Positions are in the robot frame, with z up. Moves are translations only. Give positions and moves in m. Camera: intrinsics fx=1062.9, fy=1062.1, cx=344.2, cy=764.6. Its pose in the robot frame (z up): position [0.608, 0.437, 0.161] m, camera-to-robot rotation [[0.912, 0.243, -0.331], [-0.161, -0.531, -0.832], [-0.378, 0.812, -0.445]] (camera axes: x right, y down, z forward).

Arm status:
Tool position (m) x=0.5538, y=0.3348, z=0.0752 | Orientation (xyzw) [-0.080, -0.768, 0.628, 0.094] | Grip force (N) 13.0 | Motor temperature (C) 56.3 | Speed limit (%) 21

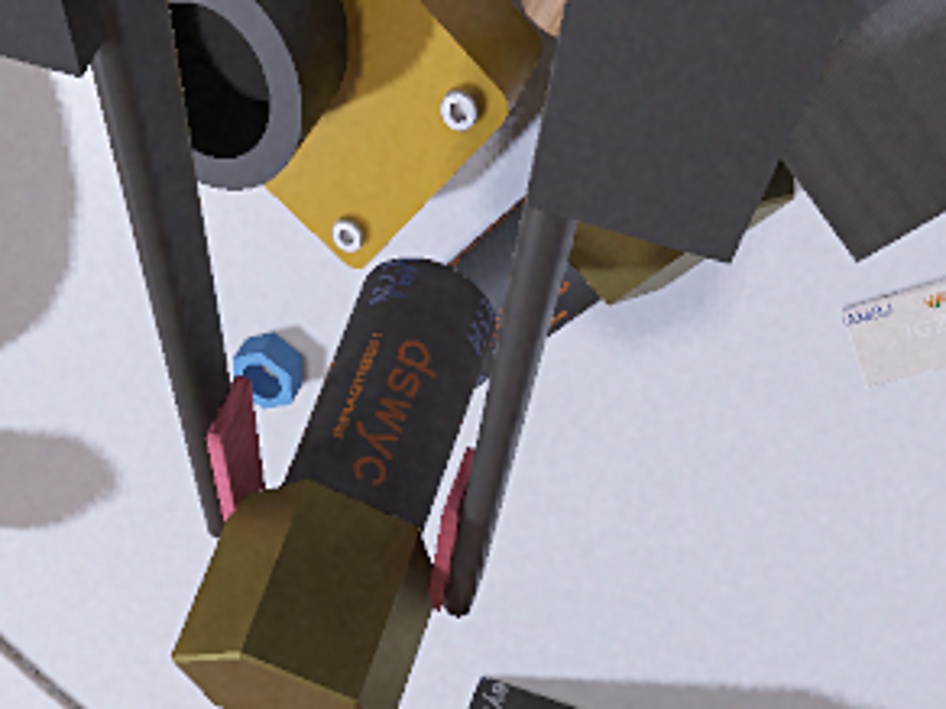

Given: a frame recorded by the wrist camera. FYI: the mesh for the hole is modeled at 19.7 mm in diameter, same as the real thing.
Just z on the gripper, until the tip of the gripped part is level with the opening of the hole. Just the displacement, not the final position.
x=0.0000, y=0.0000, z=-0.0090
